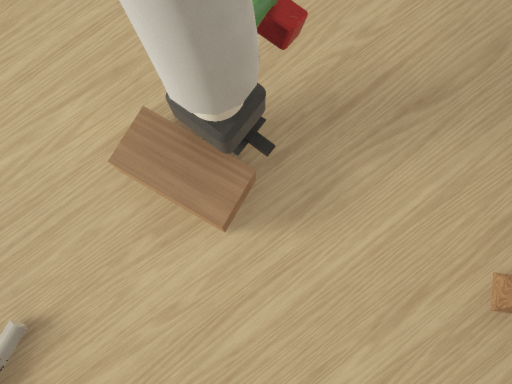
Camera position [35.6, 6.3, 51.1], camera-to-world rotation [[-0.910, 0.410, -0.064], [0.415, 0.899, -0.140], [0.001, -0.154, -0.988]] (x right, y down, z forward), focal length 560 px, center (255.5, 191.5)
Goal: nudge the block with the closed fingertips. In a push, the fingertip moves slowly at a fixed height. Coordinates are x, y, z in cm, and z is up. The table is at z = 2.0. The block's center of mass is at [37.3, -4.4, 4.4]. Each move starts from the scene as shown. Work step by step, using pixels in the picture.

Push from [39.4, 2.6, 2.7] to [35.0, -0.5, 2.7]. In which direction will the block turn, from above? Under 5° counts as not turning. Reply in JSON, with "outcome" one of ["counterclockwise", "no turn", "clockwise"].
Center of mass: [185, 171]
Path: [197, 258] to [229, 203]
Looking along the push, its line passes 4.5 cm right of the center of mass.
Pushing on the right turns it counterclockwise.
Answer: {"outcome": "counterclockwise"}

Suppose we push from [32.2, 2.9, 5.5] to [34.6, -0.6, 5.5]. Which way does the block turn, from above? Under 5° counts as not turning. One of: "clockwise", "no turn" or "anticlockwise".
Center of mass: [185, 171]
Path: [276, 222] to [231, 196]
The line of the push goes through the center of mass.
That leaves almost no lever to turn it.
Answer: no turn
